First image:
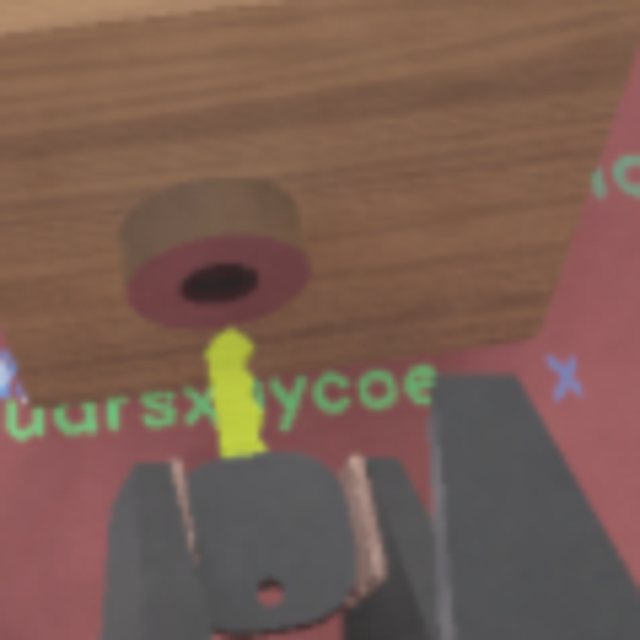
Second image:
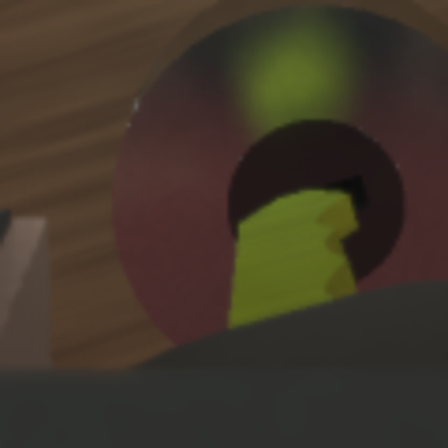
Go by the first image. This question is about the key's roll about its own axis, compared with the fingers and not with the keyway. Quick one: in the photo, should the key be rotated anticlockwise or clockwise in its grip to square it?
It should be rotated clockwise in its grip.
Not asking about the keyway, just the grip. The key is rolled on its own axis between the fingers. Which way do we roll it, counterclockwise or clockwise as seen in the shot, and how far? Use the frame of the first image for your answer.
Clockwise, 16°
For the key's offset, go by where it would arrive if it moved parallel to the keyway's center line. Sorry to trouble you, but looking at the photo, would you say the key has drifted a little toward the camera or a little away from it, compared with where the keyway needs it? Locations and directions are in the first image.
toward
